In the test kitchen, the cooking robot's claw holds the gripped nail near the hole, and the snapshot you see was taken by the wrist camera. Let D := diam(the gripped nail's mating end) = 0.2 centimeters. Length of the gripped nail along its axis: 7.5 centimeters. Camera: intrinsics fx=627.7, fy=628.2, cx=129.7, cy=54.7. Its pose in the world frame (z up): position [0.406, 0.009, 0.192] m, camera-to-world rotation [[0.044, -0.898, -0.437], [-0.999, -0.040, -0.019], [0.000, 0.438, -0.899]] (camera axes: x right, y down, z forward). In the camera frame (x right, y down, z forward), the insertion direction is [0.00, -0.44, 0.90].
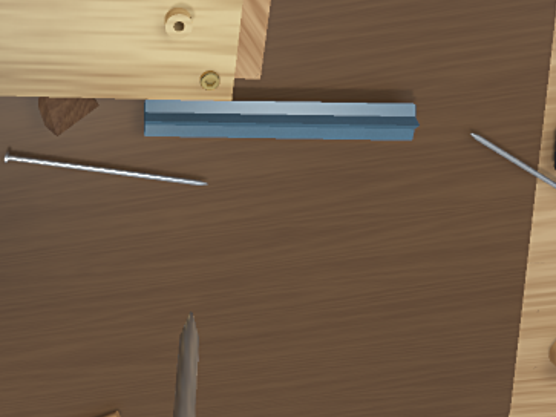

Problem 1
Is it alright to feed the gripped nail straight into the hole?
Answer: Not yet. Swing the gripped nail's tail end 9 degrees to the right and 5 degrees toward the viewer, pivoting on its tip. Move the gripped nail 4.0 mm to the right and 1.6 mm toward the viewer. Then slide it straight in.
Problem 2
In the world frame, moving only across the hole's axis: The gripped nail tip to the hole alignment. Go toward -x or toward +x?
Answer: +x
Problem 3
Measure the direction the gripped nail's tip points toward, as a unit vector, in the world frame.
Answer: [0.11, -0.14, -0.98]
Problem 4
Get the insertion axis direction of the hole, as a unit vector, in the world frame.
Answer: [0.00, 0.00, -1.00]
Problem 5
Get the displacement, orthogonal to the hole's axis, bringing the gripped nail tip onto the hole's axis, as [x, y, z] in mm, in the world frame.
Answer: [2.3, -3.6, 0.0]
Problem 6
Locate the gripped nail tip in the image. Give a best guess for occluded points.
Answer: (191, 312)
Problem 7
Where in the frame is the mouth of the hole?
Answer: (179, 26)
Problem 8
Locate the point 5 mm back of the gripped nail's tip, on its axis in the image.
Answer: (188, 355)
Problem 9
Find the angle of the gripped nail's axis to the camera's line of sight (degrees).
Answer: 54 degrees
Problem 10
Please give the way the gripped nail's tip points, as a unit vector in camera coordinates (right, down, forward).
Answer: [0.14, -0.52, 0.84]
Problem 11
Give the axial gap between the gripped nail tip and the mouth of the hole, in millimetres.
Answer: 72.2 mm
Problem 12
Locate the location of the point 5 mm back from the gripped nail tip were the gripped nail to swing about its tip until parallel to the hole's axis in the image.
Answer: (195, 352)
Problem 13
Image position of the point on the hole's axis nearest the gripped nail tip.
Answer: (226, 297)
